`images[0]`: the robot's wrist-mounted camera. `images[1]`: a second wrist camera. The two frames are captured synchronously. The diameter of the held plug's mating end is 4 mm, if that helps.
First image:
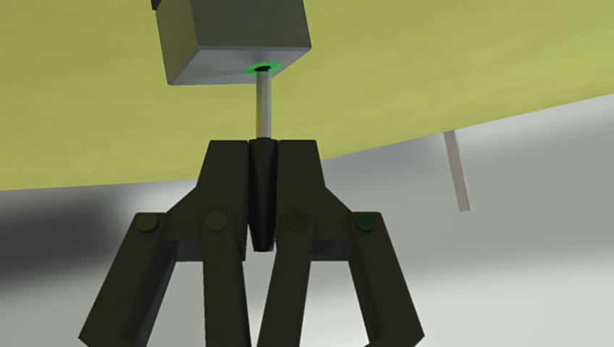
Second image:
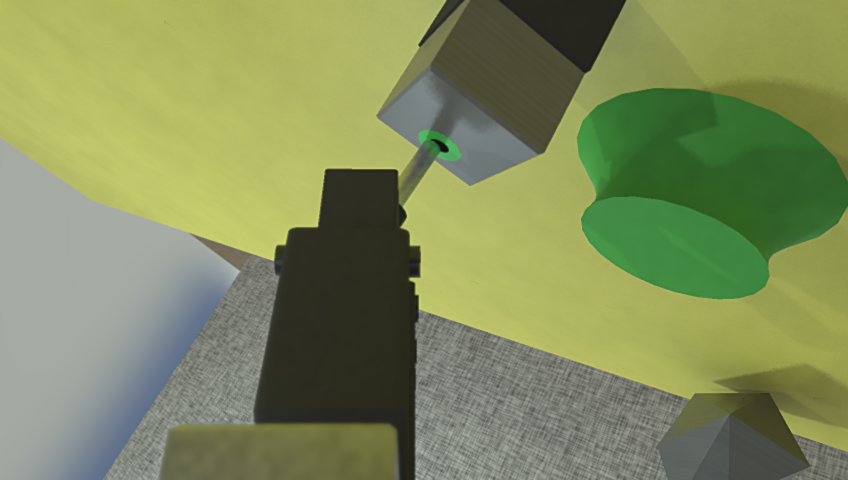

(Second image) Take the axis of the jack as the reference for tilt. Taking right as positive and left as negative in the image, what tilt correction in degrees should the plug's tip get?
-3°
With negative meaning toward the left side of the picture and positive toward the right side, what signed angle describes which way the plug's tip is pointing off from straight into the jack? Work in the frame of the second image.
+3°
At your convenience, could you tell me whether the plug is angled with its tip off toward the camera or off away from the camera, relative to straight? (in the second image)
Away
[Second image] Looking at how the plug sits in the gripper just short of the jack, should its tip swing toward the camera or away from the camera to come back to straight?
Its tip should swing 10° toward the camera.
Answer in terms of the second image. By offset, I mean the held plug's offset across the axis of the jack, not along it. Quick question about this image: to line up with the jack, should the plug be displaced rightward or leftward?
It should be displaced rightward.
